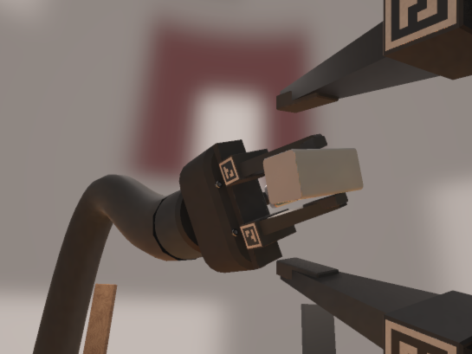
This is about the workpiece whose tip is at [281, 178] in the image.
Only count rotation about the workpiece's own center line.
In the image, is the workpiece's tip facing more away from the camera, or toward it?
toward
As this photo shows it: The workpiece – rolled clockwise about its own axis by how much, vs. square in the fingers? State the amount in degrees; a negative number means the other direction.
6
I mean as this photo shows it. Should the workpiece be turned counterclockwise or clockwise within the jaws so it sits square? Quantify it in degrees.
6° counterclockwise
